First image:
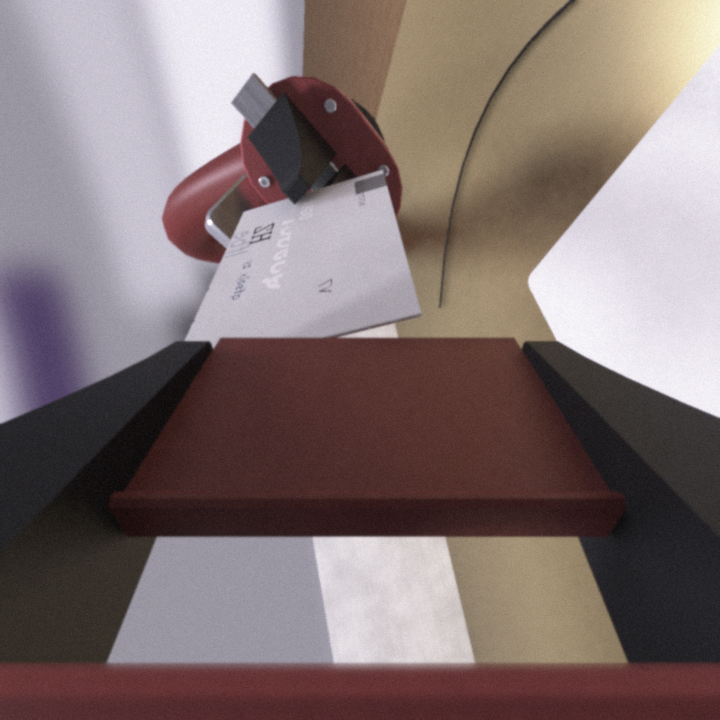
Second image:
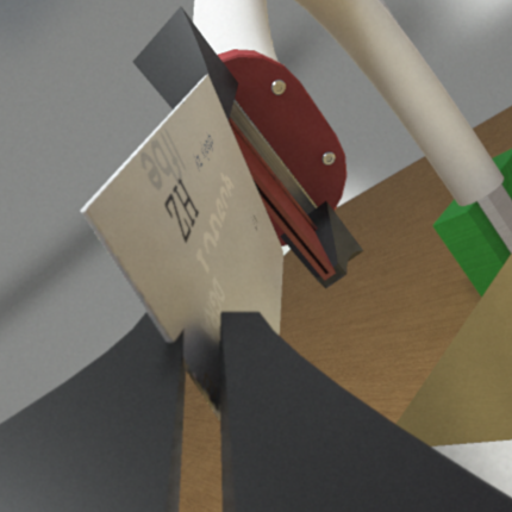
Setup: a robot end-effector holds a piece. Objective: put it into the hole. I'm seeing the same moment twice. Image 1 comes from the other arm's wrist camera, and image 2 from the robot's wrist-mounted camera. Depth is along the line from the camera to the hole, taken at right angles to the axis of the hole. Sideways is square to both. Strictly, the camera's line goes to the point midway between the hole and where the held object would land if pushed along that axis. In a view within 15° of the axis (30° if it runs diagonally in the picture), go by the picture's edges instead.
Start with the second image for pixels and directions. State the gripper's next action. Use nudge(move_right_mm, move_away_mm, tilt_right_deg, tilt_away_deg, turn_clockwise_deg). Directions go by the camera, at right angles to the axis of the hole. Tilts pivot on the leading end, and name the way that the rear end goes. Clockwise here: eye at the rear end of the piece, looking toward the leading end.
nudge(4.5, 15.0, 10, 0, -15)
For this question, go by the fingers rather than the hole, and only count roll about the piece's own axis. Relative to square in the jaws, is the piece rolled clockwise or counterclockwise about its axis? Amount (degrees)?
Counterclockwise, 28 deg
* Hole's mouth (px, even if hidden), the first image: (367, 346)
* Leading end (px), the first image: (289, 347)
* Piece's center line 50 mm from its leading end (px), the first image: (305, 236)
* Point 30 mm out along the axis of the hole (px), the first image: (367, 285)
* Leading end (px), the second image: (248, 172)
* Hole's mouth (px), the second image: (278, 213)
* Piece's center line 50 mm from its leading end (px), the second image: (227, 257)
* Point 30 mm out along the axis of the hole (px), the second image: (293, 256)
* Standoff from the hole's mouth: 0.9 mm
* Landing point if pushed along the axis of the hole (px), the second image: (248, 172)
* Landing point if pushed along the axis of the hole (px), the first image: (288, 350)
